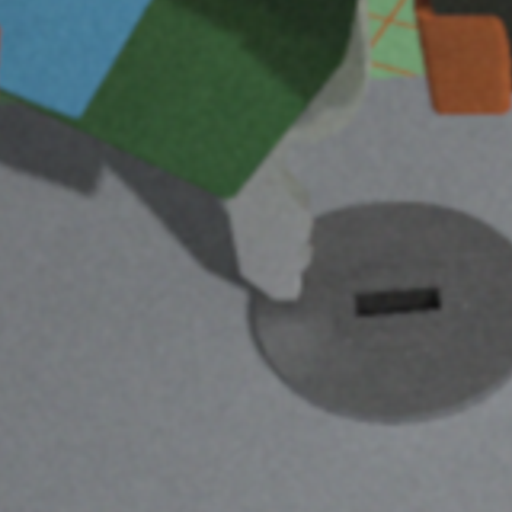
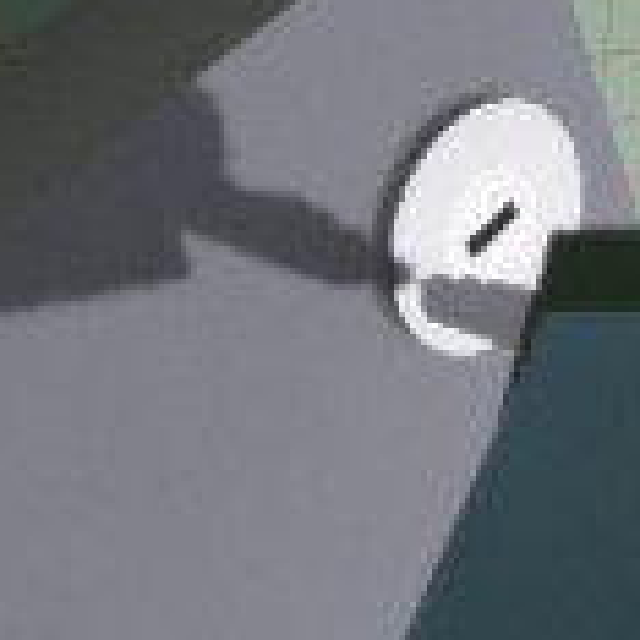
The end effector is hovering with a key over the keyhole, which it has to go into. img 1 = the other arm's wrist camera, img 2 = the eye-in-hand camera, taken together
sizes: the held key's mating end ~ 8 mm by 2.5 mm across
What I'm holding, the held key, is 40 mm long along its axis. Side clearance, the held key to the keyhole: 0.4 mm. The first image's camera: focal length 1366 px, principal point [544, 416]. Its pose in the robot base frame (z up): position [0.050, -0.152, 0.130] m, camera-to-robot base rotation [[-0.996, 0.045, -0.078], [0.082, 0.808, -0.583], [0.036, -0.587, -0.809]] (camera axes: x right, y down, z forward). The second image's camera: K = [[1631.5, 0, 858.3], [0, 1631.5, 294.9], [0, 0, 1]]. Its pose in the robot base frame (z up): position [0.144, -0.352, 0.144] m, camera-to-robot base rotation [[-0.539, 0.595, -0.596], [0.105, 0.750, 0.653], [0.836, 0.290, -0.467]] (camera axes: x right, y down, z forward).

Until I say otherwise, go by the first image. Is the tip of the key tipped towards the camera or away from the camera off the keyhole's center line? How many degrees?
6° towards
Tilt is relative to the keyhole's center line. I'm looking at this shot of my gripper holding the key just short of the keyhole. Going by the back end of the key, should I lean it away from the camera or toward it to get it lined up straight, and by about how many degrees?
Toward the camera, 6°
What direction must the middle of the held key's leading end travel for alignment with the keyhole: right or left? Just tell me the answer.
right
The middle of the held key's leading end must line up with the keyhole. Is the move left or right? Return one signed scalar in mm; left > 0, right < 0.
-10.9
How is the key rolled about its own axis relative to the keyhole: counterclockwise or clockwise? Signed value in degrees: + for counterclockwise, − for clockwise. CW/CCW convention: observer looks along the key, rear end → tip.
-12
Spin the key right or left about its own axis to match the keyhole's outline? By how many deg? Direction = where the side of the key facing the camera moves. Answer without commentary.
12° right
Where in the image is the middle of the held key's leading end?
[287, 290]
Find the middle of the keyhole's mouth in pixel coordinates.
[398, 302]
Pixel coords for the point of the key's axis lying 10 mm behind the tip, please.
[274, 213]
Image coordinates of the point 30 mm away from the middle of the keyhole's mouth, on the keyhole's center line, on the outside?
[380, 68]
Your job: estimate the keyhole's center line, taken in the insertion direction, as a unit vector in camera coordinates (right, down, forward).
[-0.04, 0.59, 0.81]
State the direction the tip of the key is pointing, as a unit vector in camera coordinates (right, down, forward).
[-0.02, 0.66, 0.75]
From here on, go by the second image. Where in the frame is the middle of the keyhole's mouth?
[492, 228]
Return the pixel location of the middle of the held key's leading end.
[430, 285]
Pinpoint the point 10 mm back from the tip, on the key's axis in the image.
[496, 306]
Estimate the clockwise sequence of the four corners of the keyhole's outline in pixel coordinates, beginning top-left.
[461, 242], [513, 193], [521, 215], [470, 264]
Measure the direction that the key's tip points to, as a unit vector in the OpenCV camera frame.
[-0.82, -0.22, 0.53]
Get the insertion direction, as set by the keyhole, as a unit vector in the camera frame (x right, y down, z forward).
[-0.84, -0.29, 0.47]
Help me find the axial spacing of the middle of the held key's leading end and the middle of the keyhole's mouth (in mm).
1.4
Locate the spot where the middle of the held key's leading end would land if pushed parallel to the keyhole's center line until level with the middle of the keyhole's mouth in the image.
[420, 281]
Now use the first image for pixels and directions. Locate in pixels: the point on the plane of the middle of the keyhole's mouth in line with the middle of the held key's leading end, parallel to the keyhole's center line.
[289, 299]
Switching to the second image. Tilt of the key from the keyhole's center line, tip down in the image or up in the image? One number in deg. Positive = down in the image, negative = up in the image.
3
